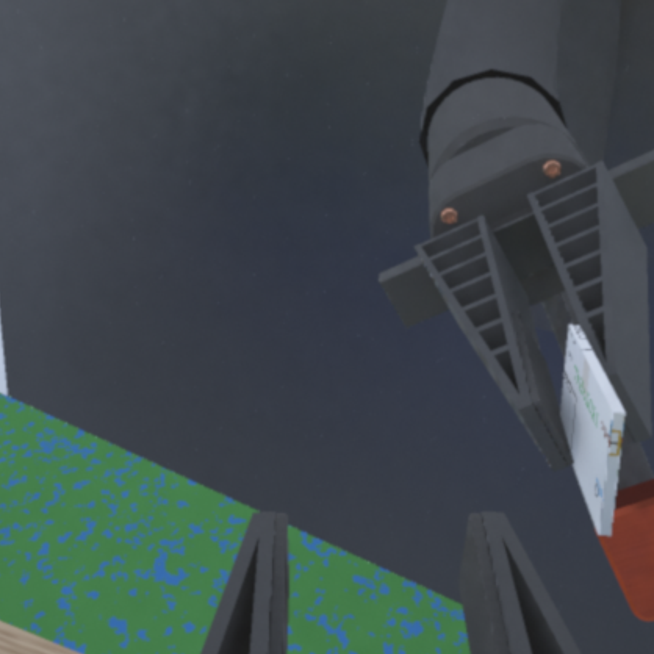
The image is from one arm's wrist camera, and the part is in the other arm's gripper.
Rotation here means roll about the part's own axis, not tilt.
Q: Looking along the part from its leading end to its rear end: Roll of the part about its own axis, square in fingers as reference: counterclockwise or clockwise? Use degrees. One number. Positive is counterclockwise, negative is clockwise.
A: -30.7
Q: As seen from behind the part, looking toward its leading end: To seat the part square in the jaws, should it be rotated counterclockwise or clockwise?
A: clockwise
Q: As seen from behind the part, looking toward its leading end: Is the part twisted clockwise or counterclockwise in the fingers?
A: counterclockwise
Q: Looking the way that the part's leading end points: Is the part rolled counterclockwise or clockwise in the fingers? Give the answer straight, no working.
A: counterclockwise
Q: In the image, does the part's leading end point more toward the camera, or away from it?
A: toward
